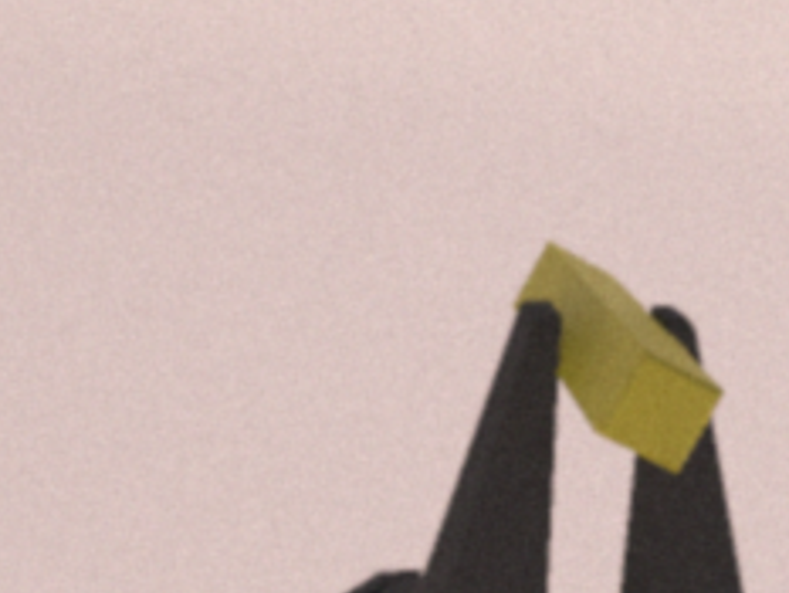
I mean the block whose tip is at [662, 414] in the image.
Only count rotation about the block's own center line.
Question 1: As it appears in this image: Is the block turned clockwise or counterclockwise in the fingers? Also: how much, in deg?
Clockwise, 25 degrees
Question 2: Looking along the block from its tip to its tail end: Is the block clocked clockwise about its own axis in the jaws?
Yes
